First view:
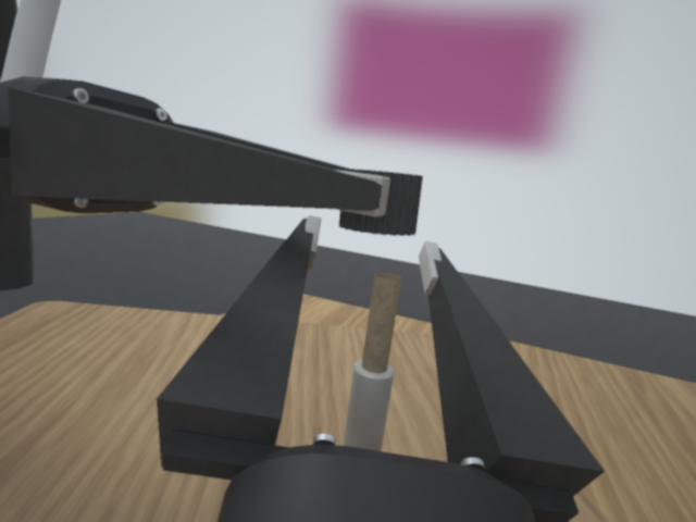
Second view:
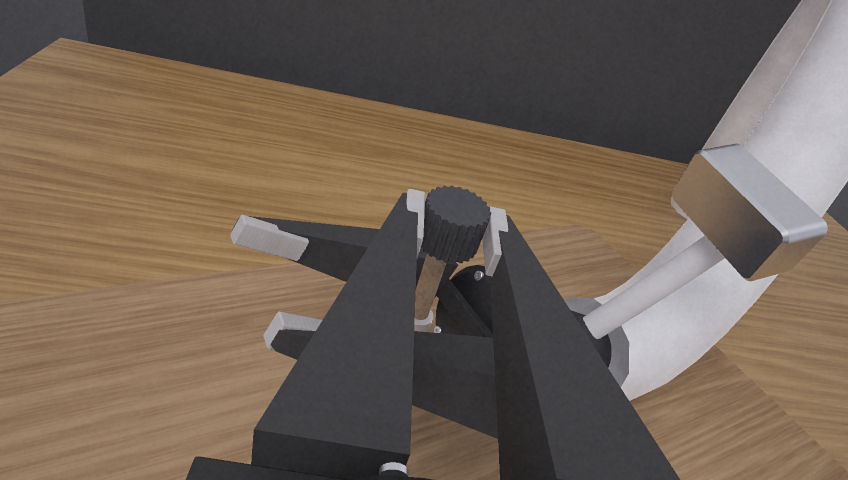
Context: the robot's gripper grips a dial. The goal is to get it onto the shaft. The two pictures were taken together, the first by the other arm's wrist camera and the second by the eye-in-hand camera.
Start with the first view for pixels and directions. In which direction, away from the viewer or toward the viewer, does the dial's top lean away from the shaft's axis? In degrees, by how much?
0.7° away
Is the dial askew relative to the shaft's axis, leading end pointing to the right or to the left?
Right
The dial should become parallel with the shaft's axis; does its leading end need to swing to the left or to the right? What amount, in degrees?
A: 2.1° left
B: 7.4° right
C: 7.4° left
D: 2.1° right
A
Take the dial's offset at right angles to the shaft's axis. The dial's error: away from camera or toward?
Away from the camera.
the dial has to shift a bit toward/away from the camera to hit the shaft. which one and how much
toward, 1 mm
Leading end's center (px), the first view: (377, 229)
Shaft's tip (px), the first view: (388, 275)
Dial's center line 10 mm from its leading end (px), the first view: (380, 196)
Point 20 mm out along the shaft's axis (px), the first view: (398, 210)
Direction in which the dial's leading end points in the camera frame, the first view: [-0.09, 0.98, 0.19]
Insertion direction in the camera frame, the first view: [-0.13, 0.97, 0.20]
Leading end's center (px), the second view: (446, 241)
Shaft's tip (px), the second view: (436, 259)
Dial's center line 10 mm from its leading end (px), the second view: (453, 220)
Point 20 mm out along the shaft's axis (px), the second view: (449, 218)
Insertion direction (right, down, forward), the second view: [-0.23, 0.77, 0.59]
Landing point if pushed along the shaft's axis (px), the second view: (437, 268)
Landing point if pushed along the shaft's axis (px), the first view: (370, 272)
